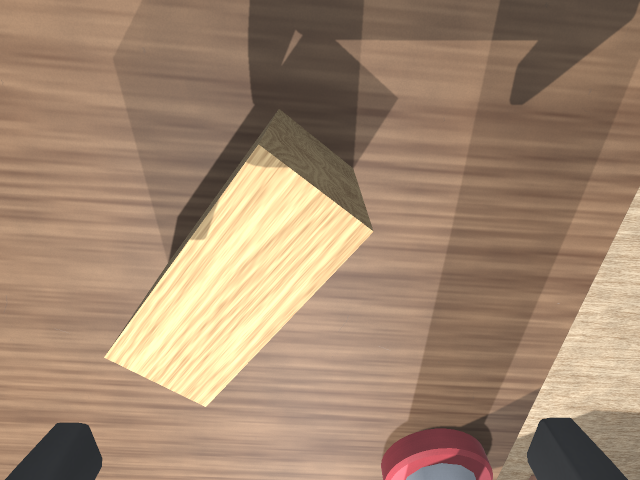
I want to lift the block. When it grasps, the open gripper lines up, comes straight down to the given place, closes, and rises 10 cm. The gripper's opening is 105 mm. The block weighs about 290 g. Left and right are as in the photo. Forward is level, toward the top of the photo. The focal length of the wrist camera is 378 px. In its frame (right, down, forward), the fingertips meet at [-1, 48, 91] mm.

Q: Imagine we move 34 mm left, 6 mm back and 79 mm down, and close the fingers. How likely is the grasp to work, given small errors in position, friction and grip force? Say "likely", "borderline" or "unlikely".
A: likely

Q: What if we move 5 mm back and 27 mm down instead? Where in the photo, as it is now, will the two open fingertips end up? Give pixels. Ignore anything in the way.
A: [145, 371] and [484, 368]
